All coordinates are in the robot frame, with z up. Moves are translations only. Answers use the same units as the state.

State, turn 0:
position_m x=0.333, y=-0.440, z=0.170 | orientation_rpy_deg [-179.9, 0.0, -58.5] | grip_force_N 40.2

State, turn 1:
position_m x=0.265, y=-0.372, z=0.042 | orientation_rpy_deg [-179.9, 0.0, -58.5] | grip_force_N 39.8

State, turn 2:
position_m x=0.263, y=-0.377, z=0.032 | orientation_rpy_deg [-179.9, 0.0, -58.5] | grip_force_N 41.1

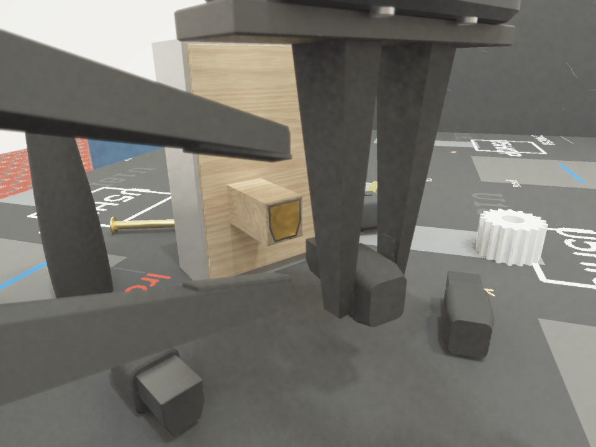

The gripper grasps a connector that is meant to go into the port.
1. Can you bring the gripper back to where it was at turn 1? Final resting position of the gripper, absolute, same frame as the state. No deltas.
x=0.265, y=-0.372, z=0.042

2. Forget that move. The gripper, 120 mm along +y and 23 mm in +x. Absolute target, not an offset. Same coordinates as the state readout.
x=0.286, y=-0.257, z=0.032
